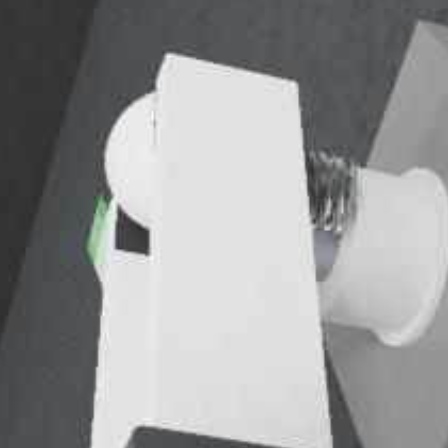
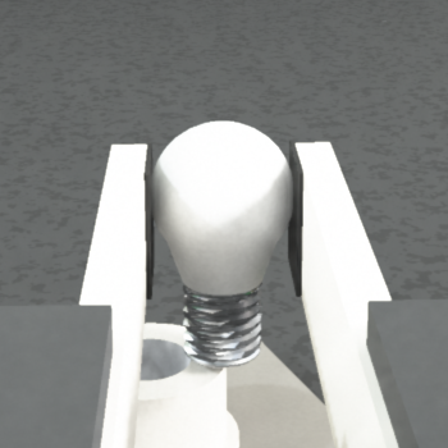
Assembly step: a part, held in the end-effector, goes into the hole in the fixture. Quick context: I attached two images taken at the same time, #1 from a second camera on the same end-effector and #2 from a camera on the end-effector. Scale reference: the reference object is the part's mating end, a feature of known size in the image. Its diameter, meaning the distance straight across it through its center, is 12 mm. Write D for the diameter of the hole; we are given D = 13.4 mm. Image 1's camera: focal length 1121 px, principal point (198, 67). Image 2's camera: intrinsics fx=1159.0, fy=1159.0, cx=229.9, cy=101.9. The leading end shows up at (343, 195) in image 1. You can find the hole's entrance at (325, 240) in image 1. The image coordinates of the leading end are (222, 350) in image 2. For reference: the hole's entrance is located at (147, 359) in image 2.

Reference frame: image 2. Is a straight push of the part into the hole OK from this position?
Not yet. Move the part 12 mm to the left and 1 mm further from the camera. Then push it straight in.
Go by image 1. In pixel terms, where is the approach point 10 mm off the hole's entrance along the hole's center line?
(265, 227)
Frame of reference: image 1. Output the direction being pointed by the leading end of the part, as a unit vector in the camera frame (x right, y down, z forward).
[0.96, 0.22, 0.19]
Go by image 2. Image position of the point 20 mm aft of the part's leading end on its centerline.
(222, 228)
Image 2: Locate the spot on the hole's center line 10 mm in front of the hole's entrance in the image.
(145, 299)
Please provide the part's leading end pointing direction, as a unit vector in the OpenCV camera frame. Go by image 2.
[0.00, 0.96, 0.27]
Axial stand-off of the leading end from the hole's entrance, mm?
2 mm
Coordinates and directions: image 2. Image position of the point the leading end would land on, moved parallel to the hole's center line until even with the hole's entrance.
(222, 361)
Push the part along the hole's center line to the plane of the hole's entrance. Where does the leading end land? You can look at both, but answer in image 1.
(354, 198)
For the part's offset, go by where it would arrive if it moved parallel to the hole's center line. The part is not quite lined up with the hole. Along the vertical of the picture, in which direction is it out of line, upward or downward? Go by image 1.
Upward
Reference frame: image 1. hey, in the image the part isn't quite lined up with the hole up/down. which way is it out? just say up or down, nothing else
up
